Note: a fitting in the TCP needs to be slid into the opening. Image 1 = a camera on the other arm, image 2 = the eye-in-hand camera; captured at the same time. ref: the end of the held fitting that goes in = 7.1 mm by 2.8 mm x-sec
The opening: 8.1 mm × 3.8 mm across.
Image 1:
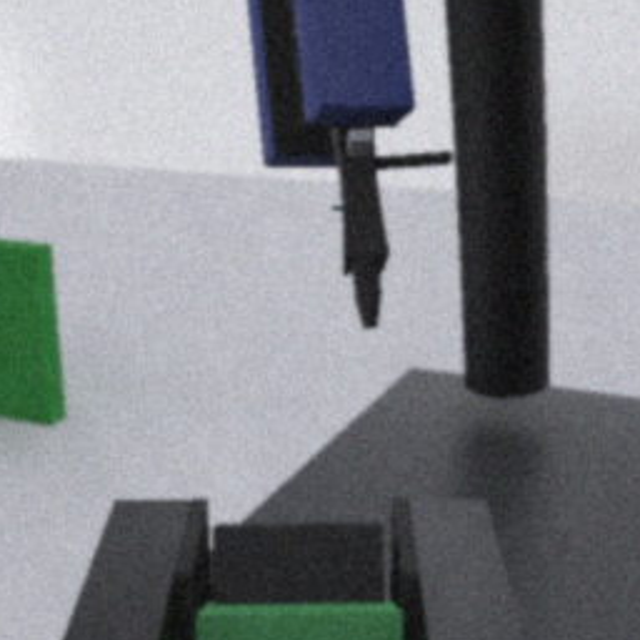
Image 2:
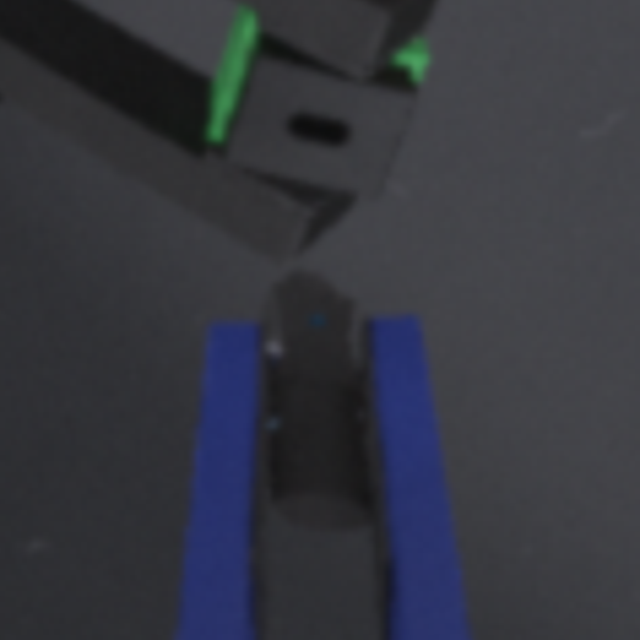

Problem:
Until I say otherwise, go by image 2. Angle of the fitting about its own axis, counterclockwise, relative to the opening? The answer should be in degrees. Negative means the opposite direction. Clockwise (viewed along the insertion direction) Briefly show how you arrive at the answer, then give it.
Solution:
Across its tip, its midline runs from (290, 272) to (322, 279)
Matched to the opening, that would run from (290, 272) to (322, 279)
So it's rolled about 0°
Answer: 0

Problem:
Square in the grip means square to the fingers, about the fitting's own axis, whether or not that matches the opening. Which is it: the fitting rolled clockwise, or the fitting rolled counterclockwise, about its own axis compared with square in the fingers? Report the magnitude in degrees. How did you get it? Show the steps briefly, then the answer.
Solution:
Across its tip, its midline runs from (290, 272) to (322, 279)
Square in the fingers, that would run from (289, 276) to (323, 275)
So it's rolled about 18° clockwise
Answer: 18° clockwise

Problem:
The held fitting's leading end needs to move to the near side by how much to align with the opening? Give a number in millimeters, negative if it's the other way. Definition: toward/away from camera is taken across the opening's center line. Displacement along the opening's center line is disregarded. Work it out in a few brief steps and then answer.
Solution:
Image 2: tip at (306, 275), opening at (318, 131)
Image 1: tip at (370, 326), opening at (298, 522)
Let g be the gap along the axis, d the offset away from image 2's camera, and s the offset to the right in image 2
s ≈ -2.1 mm
In image 2 it looks 17.4 mm out along the axis: 0.5 g + 0.87 d + 0.01 s = 17.4
In image 1 it looks 21.1 mm out along the axis: 1.0 g = 21.1
Solving: g = 21.1 mm, d = 7.9 mm
Answer: 7.9

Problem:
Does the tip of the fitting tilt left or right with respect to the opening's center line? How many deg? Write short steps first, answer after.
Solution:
Tip at (306, 275)
30 mm back along its center line: (317, 429)
If it were straight, that would be at (310, 444)
The difference has a component of 7.5 px right
At about 10.4 px/mm, that's 7.5 / 10.4 = 0.7 mm
Its rear end leans asin(0.7 / 30) = 1° that way, so its tip points left
Answer: 1° left

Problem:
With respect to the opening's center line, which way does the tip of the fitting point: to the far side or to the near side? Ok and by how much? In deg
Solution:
4° to the far side

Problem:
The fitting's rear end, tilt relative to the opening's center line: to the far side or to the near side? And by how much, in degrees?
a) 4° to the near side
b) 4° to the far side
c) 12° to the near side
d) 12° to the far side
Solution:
a
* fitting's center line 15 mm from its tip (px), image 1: (359, 192)
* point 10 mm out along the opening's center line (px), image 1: (297, 428)
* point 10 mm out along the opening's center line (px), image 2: (320, 171)
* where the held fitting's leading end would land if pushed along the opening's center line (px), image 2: (304, 182)
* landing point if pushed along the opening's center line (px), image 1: (373, 521)
